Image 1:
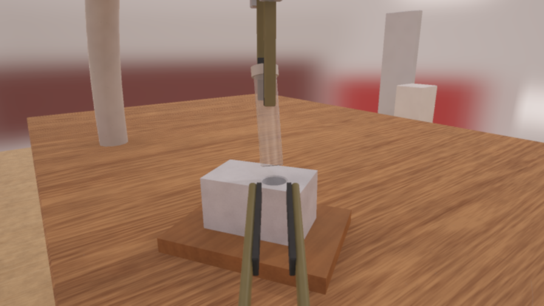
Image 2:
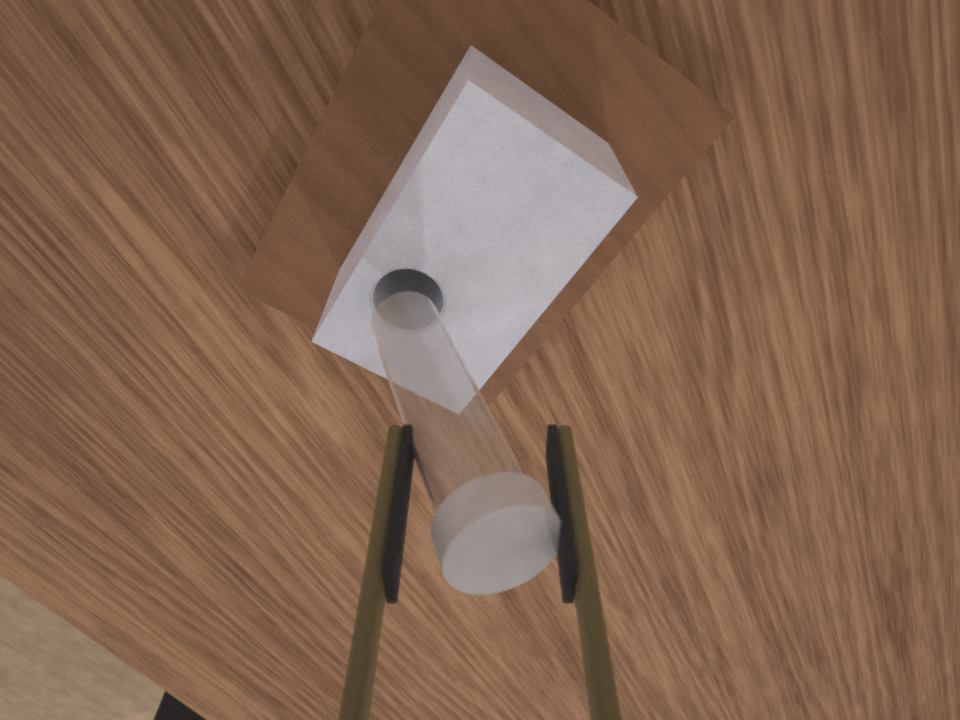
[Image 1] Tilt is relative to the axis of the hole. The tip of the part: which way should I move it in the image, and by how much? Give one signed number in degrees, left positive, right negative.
4°

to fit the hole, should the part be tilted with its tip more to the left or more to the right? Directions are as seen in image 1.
left

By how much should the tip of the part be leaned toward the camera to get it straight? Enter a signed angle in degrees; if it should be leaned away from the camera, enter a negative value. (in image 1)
-18°

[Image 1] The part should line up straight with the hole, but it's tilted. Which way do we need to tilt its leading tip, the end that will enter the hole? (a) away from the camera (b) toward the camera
a

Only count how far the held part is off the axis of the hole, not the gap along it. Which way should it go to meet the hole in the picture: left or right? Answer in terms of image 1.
Right
